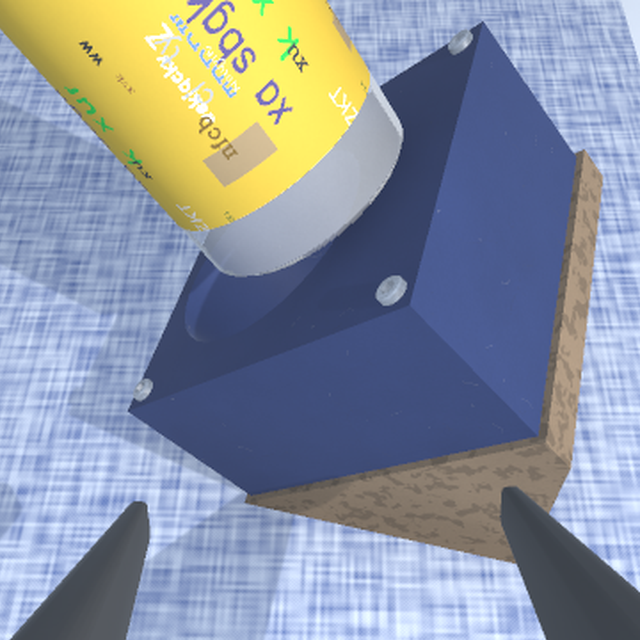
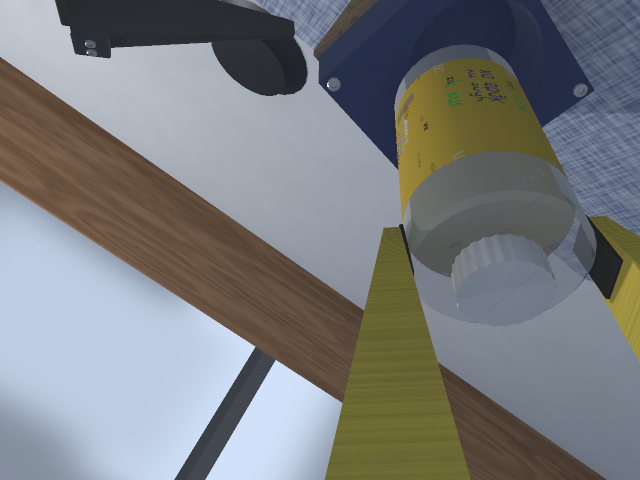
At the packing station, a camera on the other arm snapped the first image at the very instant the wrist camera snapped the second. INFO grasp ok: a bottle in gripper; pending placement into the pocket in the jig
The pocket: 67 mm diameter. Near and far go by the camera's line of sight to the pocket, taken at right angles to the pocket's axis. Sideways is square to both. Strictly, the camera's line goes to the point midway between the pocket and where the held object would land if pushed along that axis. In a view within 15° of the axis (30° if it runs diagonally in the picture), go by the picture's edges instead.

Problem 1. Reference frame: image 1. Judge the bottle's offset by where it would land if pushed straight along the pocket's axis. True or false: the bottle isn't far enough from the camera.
True
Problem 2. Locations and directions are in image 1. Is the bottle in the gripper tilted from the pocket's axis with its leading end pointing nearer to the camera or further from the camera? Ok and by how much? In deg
further, 4°
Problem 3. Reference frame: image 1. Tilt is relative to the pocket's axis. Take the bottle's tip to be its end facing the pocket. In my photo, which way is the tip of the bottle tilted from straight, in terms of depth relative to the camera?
Away from the camera
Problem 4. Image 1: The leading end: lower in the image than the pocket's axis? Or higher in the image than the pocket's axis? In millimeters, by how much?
higher, 16.6 mm
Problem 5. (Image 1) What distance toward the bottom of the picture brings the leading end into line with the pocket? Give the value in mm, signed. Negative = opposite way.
16.6
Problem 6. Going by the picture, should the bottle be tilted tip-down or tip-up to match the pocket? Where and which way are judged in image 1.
tip-up
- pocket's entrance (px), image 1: x=266, y=243
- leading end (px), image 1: x=305, y=195
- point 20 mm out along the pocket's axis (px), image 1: x=214, y=194
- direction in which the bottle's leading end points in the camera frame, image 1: [0.55, 0.57, 0.61]
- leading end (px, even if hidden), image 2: x=454, y=103
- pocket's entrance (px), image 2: x=475, y=69
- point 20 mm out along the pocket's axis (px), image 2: x=486, y=81
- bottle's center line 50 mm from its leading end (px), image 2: x=468, y=155
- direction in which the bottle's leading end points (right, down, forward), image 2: [0.08, -0.66, 0.75]
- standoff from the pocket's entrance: 4.0 mm
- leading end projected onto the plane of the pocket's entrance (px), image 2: x=453, y=100
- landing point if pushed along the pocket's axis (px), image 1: x=315, y=205
